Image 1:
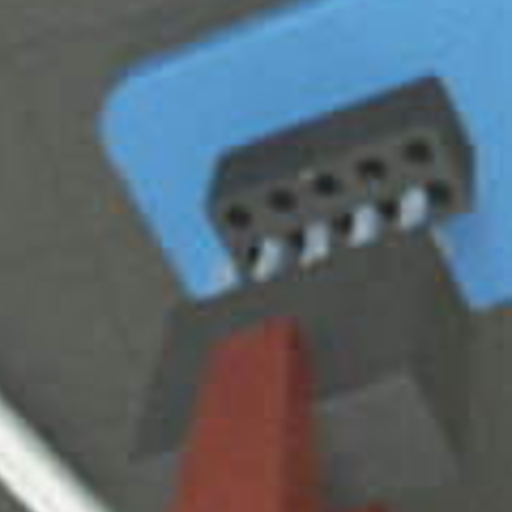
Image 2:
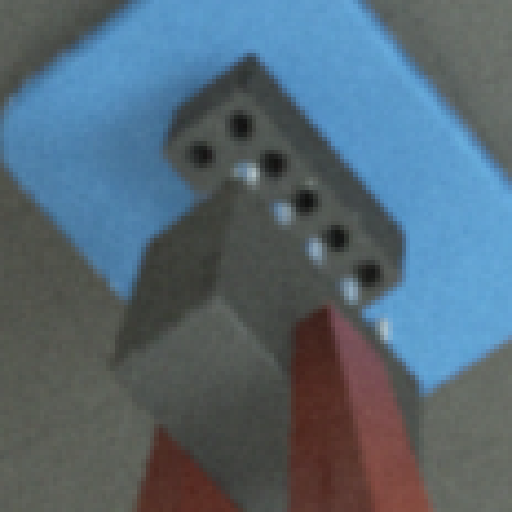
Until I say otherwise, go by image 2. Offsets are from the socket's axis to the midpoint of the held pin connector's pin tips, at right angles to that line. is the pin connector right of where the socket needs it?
yes
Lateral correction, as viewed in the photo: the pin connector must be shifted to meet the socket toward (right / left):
Left
